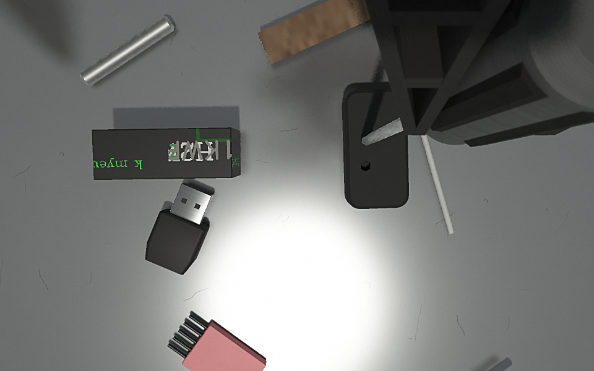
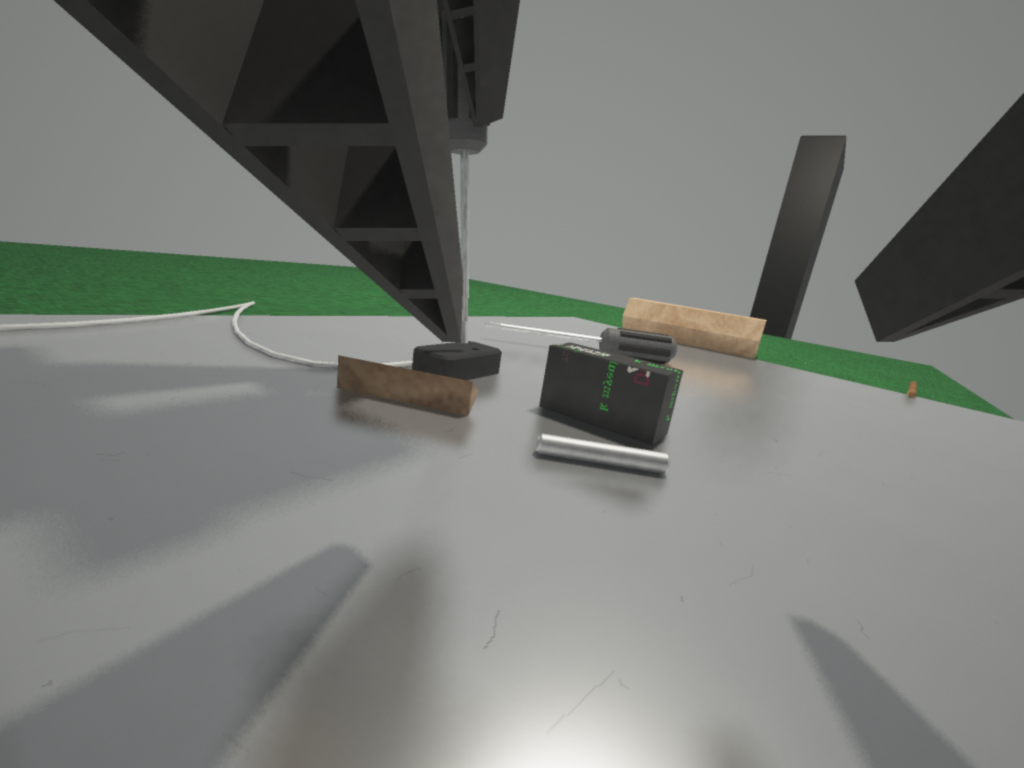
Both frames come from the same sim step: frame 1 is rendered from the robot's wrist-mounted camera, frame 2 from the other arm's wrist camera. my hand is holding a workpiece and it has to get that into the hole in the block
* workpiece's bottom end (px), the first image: [366, 140]
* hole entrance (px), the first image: [365, 166]
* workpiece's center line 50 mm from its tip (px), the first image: [408, 120]
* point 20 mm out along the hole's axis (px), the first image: [373, 167]
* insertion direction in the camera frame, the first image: [0.01, -0.06, 1.00]
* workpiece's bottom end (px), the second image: [463, 343]
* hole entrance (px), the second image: [475, 349]
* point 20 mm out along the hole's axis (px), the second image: [480, 305]
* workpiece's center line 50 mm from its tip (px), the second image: [464, 224]
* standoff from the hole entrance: 3.5 mm
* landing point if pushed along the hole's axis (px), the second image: [463, 350]
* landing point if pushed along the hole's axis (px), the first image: [364, 141]

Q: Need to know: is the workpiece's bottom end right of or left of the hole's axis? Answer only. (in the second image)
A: left

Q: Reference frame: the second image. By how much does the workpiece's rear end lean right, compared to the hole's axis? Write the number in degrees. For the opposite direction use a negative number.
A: -7

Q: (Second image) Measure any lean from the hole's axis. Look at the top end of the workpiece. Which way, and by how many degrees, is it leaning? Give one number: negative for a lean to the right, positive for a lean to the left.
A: +7°

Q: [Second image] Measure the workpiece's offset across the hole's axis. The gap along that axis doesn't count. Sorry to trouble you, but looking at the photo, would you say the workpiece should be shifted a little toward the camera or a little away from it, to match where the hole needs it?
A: away

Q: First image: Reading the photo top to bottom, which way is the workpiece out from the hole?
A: Toward the top

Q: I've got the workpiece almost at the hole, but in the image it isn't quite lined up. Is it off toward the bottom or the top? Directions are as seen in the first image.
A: top

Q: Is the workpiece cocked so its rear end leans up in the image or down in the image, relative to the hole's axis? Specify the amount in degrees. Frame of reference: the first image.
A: up, 4°
